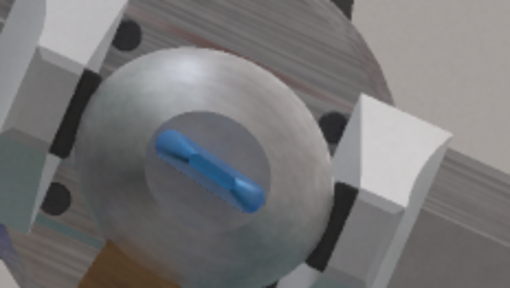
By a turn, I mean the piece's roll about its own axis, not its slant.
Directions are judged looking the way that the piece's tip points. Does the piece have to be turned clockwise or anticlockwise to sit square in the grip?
Clockwise
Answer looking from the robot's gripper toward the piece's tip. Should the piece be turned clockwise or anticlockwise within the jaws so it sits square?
Clockwise
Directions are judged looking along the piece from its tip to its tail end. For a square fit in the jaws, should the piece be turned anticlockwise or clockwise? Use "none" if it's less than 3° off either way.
Anticlockwise
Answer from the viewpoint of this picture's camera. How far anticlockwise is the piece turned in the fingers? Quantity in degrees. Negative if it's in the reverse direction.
-9.9
